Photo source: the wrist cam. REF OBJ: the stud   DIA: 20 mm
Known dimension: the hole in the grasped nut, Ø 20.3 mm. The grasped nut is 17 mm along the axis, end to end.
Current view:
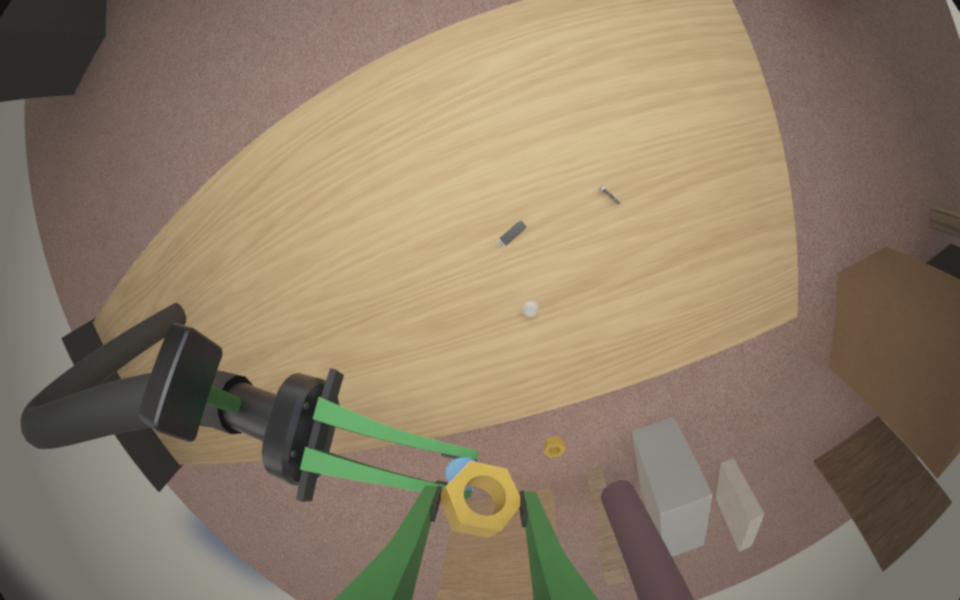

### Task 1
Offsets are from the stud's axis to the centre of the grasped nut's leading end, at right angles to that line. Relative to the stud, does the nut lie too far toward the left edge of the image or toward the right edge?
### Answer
It lies too far toward the right edge.
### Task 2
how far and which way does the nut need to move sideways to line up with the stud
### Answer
6.0 mm left
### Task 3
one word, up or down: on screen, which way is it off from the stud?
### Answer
down
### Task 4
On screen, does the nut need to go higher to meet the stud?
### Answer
Yes
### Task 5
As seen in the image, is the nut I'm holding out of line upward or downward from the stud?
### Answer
downward
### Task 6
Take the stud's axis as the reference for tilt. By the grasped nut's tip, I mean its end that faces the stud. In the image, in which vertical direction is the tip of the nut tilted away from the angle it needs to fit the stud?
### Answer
Down
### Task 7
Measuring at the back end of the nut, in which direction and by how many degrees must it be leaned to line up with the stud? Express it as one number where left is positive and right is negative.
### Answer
+15°
